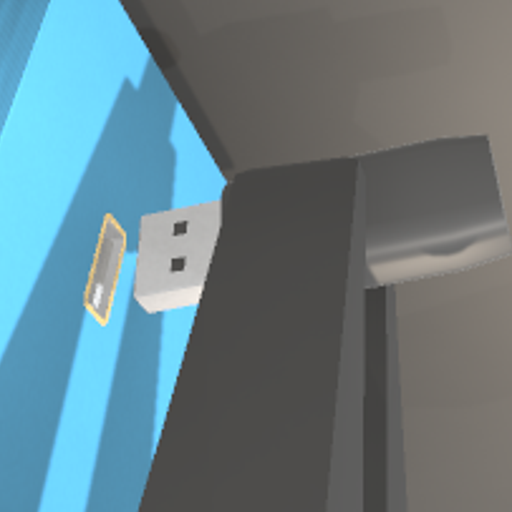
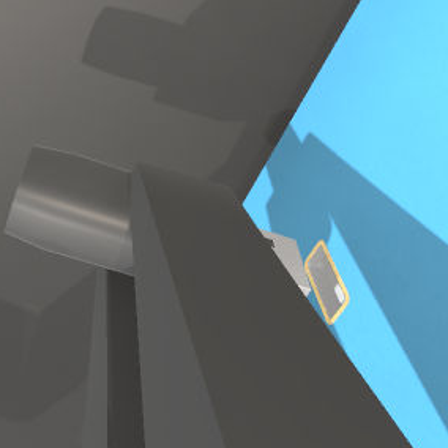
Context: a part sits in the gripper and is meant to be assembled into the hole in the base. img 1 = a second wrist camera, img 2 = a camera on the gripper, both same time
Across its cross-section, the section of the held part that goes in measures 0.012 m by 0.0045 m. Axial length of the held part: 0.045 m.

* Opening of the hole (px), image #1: [106, 268]
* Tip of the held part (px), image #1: [143, 263]
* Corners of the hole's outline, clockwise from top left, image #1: [107, 217], [124, 237], [104, 321], [86, 301]
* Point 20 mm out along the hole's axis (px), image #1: [254, 252]
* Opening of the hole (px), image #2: [325, 280]
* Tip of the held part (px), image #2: [297, 273]
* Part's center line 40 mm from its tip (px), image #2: [53, 197]
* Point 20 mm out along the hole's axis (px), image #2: [212, 253]
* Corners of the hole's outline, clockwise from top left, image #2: [321, 243], [347, 299], [330, 321], [306, 264]
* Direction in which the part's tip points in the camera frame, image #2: [0.94, 0.31, 0.17]
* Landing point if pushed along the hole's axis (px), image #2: [325, 280]
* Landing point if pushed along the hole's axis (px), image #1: [106, 267]

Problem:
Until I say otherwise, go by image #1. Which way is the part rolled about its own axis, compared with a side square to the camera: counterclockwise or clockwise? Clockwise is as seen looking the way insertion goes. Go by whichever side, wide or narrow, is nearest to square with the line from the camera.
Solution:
Clockwise

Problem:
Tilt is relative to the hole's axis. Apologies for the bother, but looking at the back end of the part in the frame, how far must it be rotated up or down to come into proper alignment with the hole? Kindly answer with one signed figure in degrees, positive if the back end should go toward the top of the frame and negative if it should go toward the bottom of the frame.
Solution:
-5°

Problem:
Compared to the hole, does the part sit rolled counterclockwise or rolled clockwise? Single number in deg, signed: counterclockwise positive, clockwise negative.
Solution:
2

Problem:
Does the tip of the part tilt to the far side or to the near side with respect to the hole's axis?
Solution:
Near side
